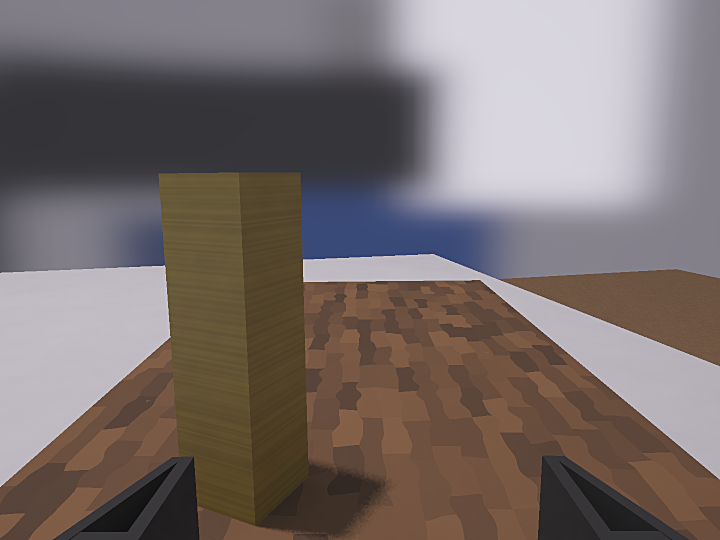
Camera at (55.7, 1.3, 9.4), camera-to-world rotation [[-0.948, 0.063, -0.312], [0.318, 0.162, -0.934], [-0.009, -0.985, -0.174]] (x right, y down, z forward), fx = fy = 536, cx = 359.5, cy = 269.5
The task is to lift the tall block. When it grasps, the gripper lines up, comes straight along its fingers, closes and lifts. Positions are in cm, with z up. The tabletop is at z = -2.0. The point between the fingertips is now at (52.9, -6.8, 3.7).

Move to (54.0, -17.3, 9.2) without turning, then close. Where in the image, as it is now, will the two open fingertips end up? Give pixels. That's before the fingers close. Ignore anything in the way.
(142, 183) and (320, 182)

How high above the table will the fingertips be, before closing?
11.2 cm

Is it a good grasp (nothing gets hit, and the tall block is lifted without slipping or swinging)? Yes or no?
Yes

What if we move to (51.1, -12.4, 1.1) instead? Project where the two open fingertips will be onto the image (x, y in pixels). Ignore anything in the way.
(261, 465) and (467, 464)

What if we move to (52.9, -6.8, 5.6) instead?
(190, 403) and (545, 401)
